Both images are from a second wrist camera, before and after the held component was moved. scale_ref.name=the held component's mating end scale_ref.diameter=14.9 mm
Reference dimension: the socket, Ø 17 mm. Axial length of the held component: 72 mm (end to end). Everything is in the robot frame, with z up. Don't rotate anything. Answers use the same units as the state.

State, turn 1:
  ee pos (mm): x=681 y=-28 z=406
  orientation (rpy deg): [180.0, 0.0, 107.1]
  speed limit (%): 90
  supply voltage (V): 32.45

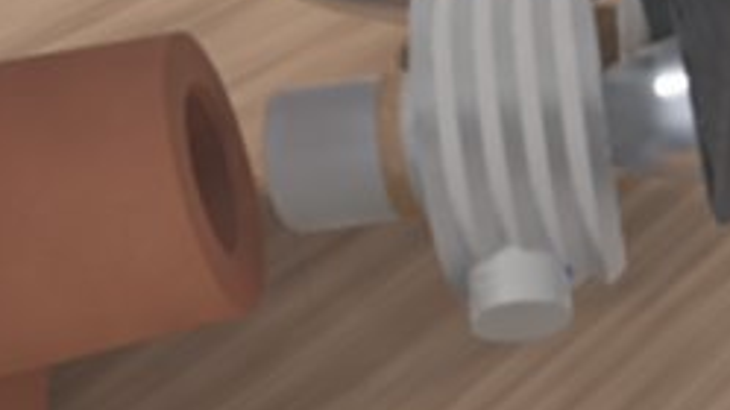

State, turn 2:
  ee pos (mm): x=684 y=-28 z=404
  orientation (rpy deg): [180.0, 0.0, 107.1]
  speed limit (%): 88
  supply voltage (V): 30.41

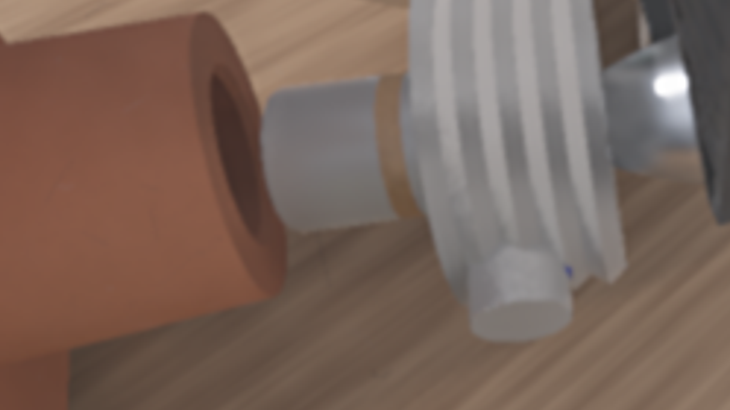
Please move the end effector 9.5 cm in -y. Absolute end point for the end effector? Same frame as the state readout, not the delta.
x=684 y=-123 z=404
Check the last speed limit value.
88%
